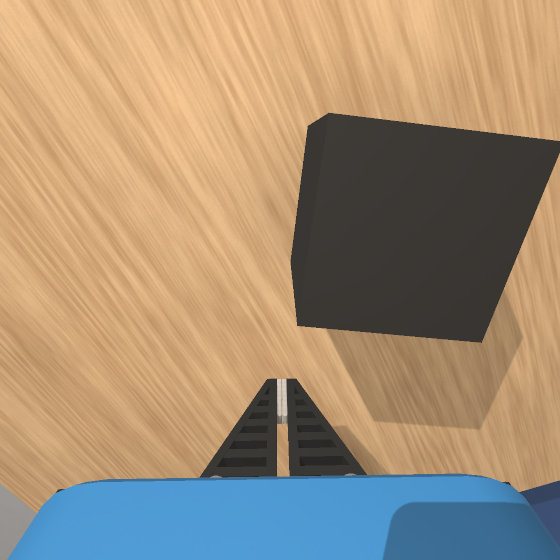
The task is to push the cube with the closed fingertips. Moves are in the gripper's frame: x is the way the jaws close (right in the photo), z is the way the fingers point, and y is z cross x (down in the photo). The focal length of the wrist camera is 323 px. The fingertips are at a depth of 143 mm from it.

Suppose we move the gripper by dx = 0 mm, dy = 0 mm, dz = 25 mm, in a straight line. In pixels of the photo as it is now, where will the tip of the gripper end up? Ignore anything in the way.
(281, 350)

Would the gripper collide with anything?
No.

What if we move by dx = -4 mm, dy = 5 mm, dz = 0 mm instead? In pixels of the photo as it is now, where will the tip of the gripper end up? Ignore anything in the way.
(272, 391)

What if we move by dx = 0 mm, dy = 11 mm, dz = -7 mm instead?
(282, 414)

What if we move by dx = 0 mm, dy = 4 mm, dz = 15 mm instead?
(281, 368)
